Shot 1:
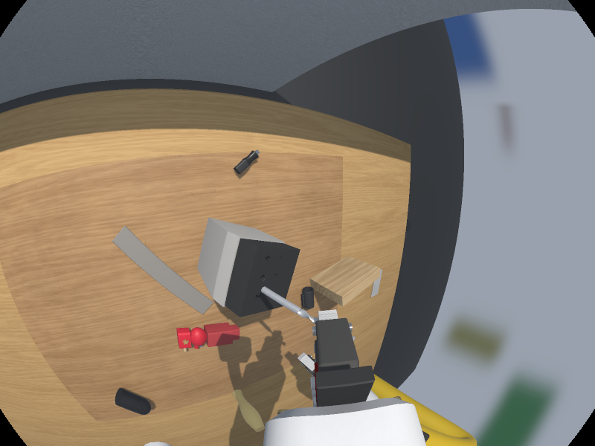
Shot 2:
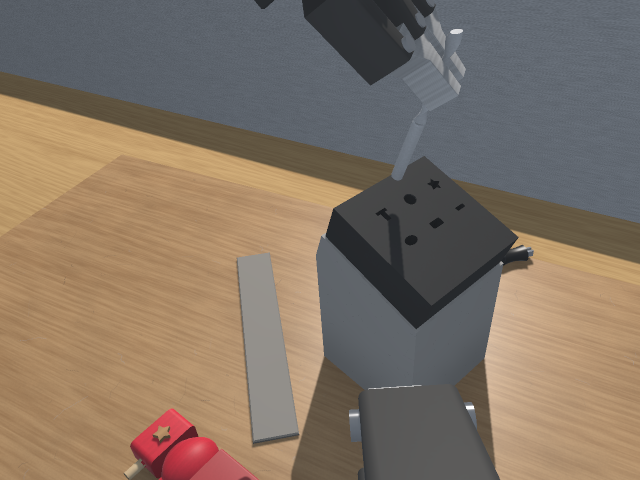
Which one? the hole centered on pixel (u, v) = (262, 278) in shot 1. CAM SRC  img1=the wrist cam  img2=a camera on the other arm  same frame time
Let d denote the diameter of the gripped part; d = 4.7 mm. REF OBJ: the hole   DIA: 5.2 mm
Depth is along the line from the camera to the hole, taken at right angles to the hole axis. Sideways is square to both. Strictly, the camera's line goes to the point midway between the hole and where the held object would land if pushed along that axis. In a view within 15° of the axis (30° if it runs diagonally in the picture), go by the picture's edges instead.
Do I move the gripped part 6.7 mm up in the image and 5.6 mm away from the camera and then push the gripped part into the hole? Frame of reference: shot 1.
No. Tilt the gripped part's back end 2.6° up in the image and 3.8° toward the camera, pivoting on its leading end. Then make that move, and slide it straight in.
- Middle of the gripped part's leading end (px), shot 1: (263, 289)
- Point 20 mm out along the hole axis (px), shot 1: (283, 289)
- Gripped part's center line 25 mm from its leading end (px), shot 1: (291, 306)
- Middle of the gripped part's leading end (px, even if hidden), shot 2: (396, 176)
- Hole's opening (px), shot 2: (410, 199)
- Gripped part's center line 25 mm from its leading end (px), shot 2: (414, 133)
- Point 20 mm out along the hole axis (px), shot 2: (425, 165)
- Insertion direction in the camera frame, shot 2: [-0.16, 0.59, 0.79]
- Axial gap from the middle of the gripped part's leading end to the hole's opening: 8.9 mm
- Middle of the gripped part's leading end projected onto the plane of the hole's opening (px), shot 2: (390, 191)
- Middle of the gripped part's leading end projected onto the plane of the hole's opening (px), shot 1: (254, 284)
